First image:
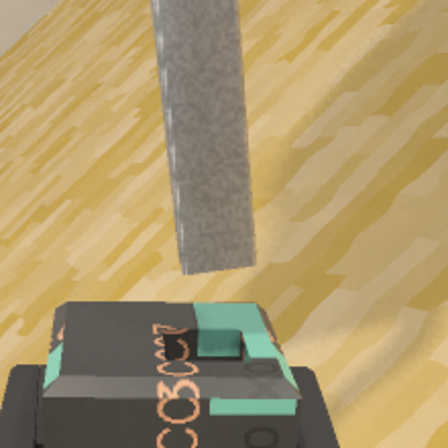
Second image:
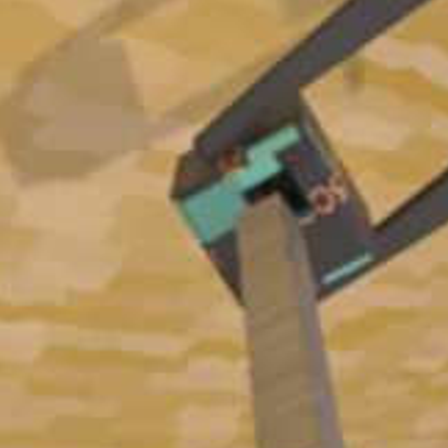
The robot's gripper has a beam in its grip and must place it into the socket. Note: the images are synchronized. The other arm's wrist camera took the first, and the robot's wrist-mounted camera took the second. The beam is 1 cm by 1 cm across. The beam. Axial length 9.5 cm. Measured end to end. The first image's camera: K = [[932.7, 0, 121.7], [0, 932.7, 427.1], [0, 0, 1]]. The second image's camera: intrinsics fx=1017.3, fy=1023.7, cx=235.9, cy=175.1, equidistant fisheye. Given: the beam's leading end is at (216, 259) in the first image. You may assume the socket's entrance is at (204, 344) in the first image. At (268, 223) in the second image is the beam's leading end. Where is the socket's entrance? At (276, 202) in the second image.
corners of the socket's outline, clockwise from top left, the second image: (237, 192), (286, 165), (314, 211), (266, 238)
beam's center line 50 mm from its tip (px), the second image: (291, 382)
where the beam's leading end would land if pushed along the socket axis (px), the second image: (268, 201)
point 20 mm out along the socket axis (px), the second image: (277, 240)
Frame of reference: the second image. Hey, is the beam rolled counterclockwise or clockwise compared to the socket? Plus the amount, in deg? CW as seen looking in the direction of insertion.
0 deg
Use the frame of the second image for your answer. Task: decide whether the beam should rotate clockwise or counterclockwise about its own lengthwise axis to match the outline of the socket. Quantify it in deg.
0 deg
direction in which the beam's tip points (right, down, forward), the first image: [0.13, 0.88, 0.45]
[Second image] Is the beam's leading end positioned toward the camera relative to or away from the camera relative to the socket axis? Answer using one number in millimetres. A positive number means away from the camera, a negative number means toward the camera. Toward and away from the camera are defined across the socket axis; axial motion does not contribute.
0
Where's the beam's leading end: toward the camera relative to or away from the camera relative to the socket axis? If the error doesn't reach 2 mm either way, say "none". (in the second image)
none
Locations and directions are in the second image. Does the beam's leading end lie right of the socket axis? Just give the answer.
no
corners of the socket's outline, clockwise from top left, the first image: (161, 328), (241, 329), (251, 361), (165, 360)
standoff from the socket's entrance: 12 mm
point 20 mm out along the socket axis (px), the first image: (213, 204)
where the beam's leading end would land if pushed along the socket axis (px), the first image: (211, 340)
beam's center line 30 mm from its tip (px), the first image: (195, 25)
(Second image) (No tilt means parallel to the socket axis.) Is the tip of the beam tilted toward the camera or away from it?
toward
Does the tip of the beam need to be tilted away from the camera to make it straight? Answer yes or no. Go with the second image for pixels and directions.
yes
